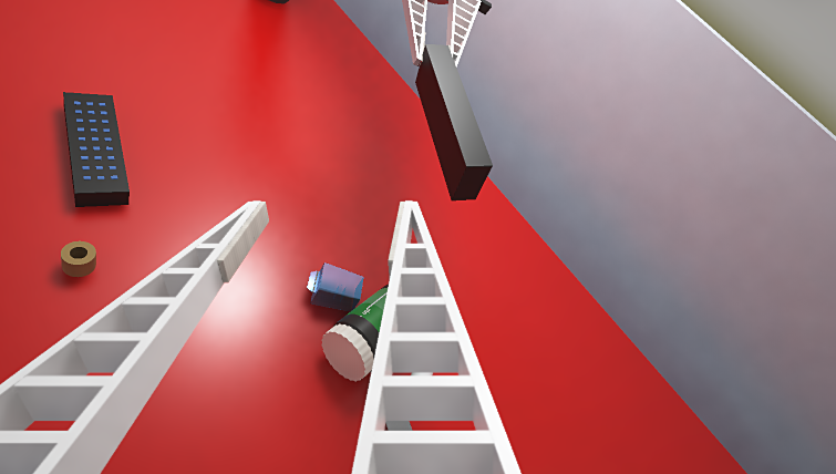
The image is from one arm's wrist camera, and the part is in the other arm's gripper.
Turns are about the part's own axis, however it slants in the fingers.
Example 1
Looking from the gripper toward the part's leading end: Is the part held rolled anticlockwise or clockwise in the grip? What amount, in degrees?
17° clockwise
